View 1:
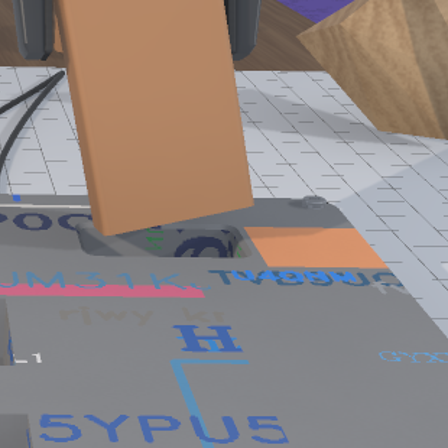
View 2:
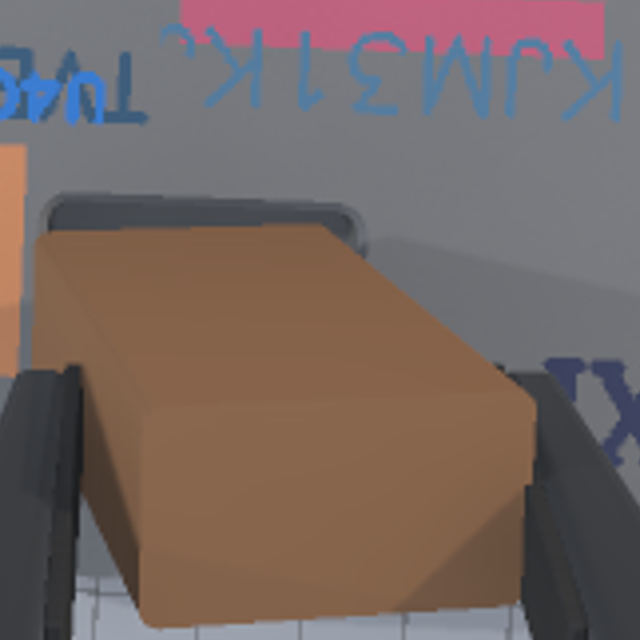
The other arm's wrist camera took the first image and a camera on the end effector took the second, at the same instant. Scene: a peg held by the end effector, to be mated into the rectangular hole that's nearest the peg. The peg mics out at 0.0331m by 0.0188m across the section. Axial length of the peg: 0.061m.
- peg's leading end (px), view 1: (171, 215)
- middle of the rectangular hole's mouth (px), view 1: (161, 239)
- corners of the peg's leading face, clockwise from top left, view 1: (92, 225), (235, 195), (255, 205), (104, 236)
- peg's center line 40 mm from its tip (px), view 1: (141, 32)
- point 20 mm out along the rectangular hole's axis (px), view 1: (169, 151)
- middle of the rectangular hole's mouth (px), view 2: (199, 298)
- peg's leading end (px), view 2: (182, 311)
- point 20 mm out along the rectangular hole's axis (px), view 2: (202, 312)
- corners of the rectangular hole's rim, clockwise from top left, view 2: (47, 200), (359, 212), (352, 397), (40, 384)
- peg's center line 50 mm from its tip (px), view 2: (304, 465)
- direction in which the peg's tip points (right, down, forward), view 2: [-0.19, -0.18, 0.97]
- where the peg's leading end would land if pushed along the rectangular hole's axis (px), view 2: (181, 307)
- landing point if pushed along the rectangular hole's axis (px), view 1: (170, 238)
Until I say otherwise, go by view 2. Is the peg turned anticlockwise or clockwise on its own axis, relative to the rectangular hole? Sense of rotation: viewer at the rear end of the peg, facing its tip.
anticlockwise
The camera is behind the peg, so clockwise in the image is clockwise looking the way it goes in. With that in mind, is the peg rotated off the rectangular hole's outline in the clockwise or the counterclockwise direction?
It's rotated off in the counterclockwise direction.
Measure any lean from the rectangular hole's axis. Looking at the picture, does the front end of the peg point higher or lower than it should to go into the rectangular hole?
higher
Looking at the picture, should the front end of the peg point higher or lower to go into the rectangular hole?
lower
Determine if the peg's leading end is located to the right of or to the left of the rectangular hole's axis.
left
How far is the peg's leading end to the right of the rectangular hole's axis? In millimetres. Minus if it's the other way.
-2.0
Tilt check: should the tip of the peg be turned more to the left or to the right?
right
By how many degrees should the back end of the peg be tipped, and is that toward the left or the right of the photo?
12°, toward the left.
